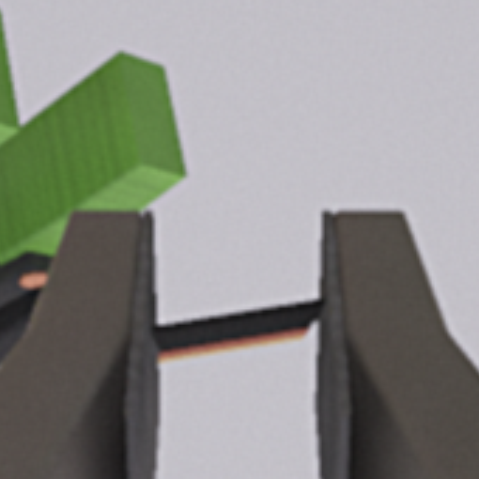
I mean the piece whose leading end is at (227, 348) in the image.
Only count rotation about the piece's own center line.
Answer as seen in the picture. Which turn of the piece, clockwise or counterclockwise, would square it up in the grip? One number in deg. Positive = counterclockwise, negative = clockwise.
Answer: -10

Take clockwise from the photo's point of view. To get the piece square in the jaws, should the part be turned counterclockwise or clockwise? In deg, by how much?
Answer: Clockwise, 10°

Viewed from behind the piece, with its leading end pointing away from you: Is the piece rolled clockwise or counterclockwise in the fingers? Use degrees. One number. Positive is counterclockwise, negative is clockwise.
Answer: 10
